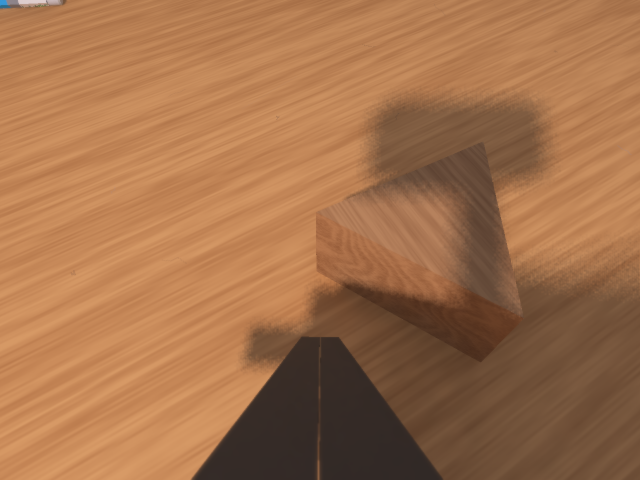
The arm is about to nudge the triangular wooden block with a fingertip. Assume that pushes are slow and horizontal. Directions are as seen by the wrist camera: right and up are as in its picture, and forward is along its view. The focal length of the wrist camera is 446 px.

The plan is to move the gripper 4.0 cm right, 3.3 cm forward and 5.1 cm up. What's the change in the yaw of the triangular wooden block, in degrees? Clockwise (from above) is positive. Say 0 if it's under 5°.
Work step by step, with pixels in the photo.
The push goes from (319, 356) to (420, 204).
In the photo, it goes mostly up.
The center of mass is at (426, 248). Projected to the push's height, it's at (431, 234).
The push's line passes left of the center of mass.
Pushing up, left of the center of mass, turns it clockwise.
Answer: 38

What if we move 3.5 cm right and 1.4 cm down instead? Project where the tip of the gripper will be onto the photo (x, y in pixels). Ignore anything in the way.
(429, 402)

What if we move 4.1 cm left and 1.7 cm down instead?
(191, 410)

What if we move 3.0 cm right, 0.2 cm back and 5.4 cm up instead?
(415, 185)

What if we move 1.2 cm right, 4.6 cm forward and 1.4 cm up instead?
(348, 294)
